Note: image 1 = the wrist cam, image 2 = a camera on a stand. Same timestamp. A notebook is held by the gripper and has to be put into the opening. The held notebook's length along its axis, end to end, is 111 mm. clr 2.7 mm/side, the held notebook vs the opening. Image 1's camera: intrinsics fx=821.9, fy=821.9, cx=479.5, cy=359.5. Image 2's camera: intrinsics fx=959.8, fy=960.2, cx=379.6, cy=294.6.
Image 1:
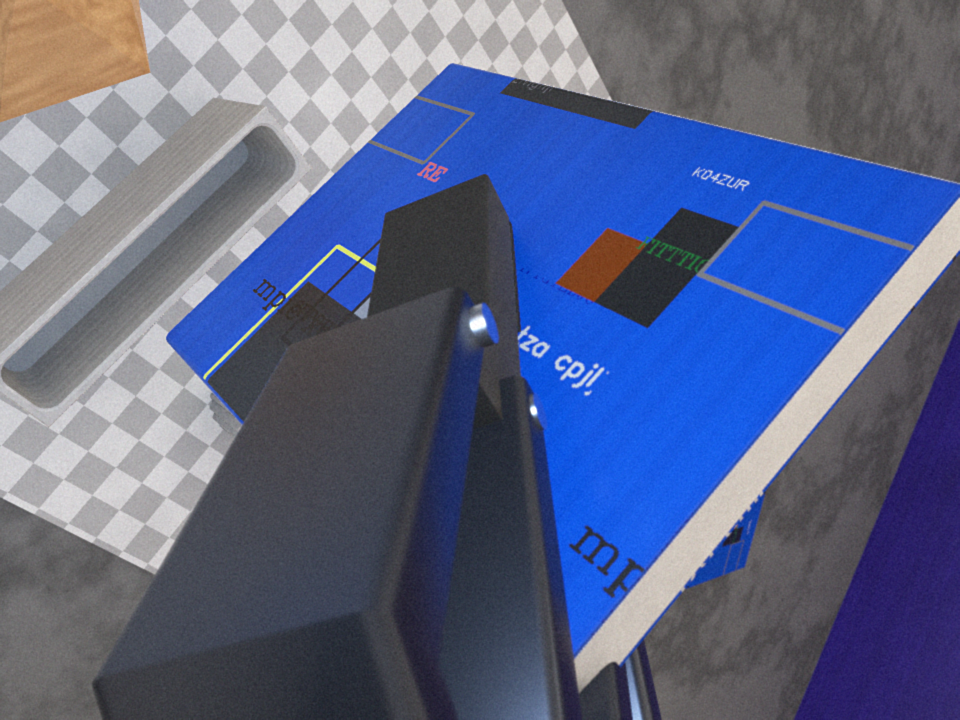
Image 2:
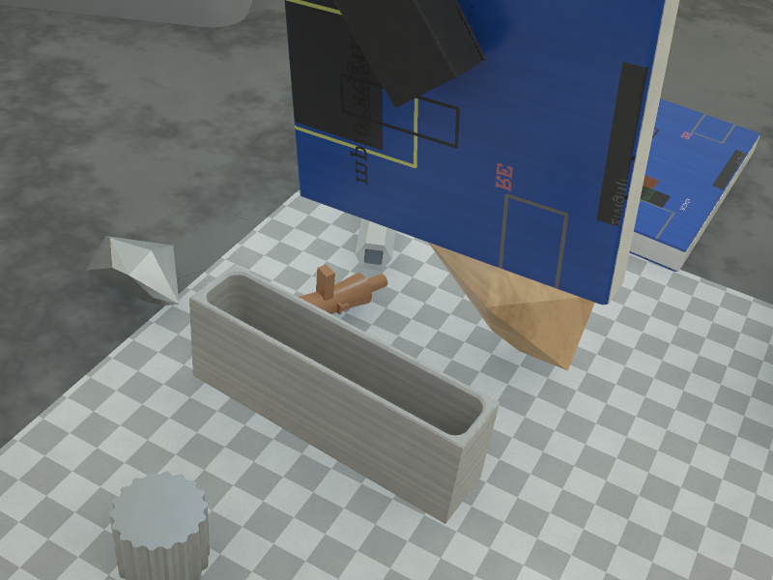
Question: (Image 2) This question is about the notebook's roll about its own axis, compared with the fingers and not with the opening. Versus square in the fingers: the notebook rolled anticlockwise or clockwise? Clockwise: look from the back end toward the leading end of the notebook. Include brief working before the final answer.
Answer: Across its leading end, its midline runs from [309, 185] to [615, 293]
Square in the fingers, that would run from [318, 178] to [609, 302]
So it's rolled about 5° anticlockwise
=> anticlockwise
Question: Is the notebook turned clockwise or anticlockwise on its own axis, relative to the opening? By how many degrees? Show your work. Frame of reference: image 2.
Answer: Across its leading end, its midline runs from [309, 185] to [615, 293]
Matched to the opening, that would run from [312, 183] to [614, 296]
So it's rolled about 1° anticlockwise
=> anticlockwise, 1°
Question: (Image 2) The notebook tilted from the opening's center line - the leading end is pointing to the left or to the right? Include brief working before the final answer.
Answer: Leading end at [451, 235]
50 mm back along its center line: [460, 47]
If it were straight, that would be at [484, 49]
The difference has a component of 24.5 px to the left
At about 4.7 px/mm, that's 24.5 / 4.7 = 5.2 mm
Its back end leans asin(5.2 / 50) = 6° that way, so its leading end points to the right
=> right
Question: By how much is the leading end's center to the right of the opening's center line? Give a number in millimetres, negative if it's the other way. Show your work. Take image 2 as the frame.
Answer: Leading end at [451, 235], opening at [338, 347]
Gap along the axis ≈ 52.1 mm
Pushed straight in, it lands at [425, 381]
Its miss has a component of 90.8 px to the right
Scale that way ≈ 3.5 px/mm
Offset = 90.8 / 3.5 = 25.9 mm
=> 25.9
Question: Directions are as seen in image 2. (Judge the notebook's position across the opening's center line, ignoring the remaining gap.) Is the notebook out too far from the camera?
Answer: No
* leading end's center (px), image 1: [329, 211]
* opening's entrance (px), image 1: [160, 262]
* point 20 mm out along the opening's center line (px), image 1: [191, 280]
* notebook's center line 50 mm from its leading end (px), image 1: [468, 288]
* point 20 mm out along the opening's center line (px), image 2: [343, 295]
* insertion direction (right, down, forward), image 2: [-0.09, 0.75, 0.65]
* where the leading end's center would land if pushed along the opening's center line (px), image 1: [227, 178]
